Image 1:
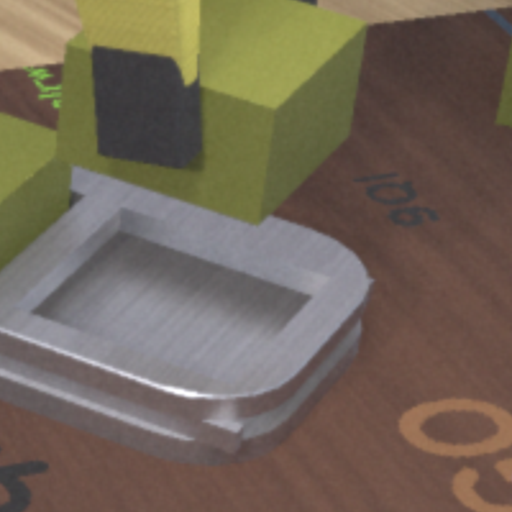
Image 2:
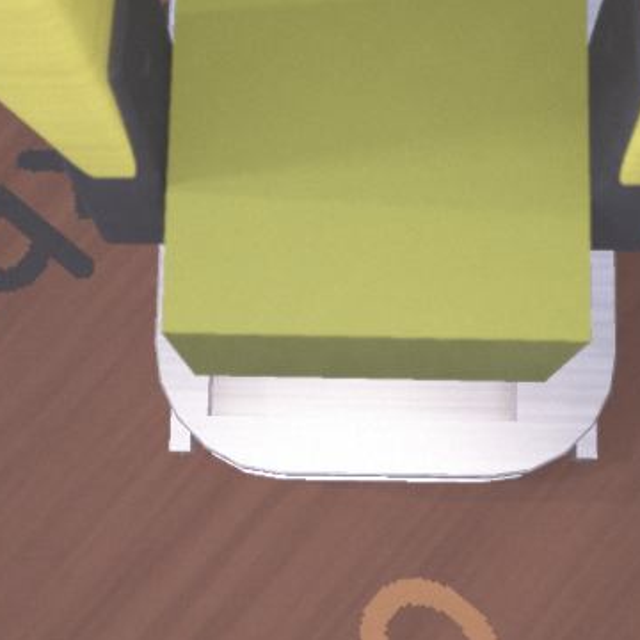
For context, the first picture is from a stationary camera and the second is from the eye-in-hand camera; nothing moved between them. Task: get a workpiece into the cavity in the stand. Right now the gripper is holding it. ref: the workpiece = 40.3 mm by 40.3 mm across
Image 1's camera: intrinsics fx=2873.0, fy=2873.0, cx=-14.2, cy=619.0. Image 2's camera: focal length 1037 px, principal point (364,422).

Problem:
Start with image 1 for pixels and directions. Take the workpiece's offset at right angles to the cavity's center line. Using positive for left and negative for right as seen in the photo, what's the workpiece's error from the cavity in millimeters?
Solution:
-1.9 mm
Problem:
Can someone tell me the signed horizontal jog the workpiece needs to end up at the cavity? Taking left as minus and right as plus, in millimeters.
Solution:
-1.9 mm
